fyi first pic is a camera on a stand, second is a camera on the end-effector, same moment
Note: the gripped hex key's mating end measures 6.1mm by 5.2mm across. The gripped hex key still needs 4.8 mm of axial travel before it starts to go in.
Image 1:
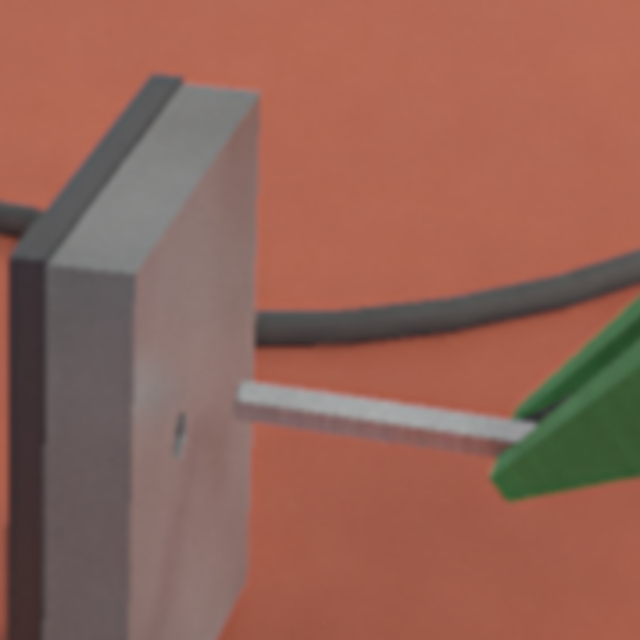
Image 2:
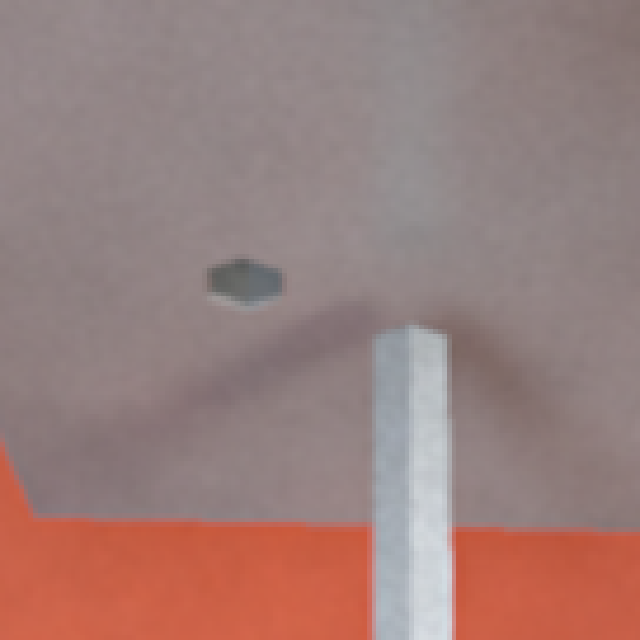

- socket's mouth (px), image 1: (180, 435)
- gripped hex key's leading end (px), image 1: (238, 400)
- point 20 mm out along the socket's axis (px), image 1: (328, 452)
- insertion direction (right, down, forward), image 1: [-0.99, -0.10, 0.14]
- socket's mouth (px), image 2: (245, 284)
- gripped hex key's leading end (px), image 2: (410, 342)
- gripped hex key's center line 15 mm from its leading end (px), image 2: (411, 528)
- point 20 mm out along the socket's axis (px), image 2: (228, 523)
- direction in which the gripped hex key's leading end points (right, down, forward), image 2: [-0.01, -0.93, 0.37]
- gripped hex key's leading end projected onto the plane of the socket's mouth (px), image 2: (410, 289)
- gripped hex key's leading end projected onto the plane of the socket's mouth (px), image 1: (203, 396)
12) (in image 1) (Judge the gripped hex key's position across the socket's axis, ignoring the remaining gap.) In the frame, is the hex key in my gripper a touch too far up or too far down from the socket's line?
up
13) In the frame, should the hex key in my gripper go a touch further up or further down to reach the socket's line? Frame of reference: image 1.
down
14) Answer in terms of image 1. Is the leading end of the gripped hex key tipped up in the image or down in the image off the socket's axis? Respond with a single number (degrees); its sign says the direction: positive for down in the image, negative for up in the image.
-1.8
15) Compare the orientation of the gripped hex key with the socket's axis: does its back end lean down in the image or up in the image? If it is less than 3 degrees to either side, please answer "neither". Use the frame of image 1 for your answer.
neither
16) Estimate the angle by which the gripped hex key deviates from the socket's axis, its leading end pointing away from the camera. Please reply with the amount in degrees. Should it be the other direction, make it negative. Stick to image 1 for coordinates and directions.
-1.4
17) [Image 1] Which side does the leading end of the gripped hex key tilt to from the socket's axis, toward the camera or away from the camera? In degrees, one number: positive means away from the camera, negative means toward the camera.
-1.4
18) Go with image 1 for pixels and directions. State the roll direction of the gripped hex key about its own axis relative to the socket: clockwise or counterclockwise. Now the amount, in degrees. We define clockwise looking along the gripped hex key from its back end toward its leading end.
3.3 degrees counterclockwise
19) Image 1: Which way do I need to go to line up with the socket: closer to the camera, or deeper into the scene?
Closer to the camera.
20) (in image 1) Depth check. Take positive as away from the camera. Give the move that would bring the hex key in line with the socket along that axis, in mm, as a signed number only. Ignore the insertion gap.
-11
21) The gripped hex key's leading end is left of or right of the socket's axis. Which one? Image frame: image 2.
right
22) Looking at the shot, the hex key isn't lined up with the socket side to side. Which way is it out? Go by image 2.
Right
